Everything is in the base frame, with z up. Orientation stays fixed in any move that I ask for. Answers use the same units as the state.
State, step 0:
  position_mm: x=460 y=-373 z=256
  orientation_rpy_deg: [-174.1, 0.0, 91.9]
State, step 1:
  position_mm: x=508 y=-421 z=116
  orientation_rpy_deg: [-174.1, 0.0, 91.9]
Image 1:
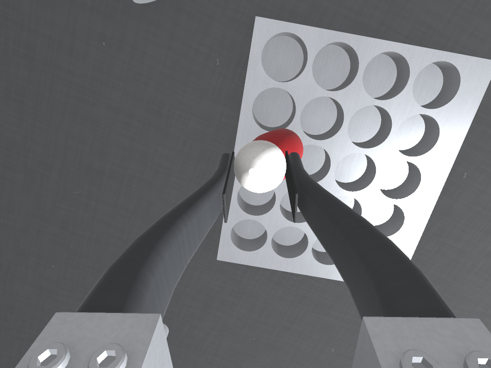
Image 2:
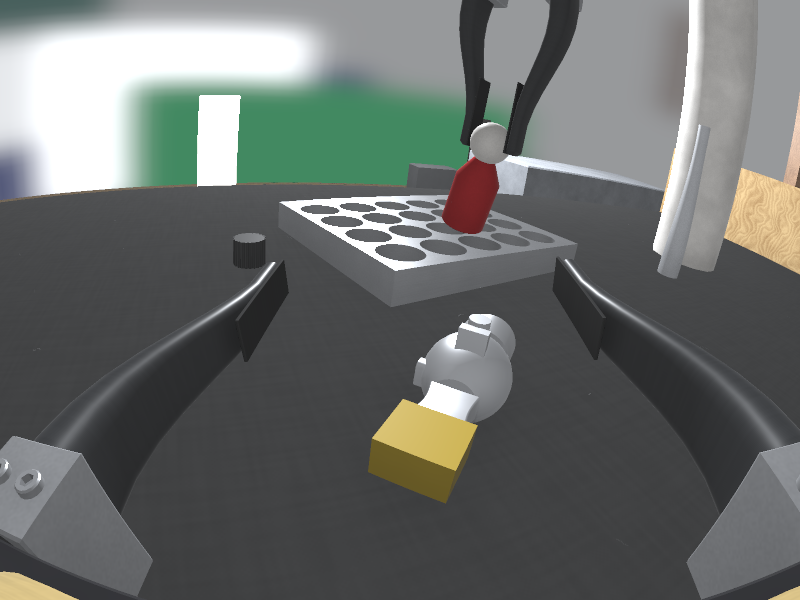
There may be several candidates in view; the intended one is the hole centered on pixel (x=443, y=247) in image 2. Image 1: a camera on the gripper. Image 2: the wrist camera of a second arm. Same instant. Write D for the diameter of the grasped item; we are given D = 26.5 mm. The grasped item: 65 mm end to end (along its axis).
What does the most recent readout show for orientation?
[-174.1, 0.0, 91.9]
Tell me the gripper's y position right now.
-421
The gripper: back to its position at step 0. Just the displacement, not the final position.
x=-48 y=48 z=140
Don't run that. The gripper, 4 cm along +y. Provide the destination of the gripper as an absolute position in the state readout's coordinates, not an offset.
x=508 y=-381 z=116
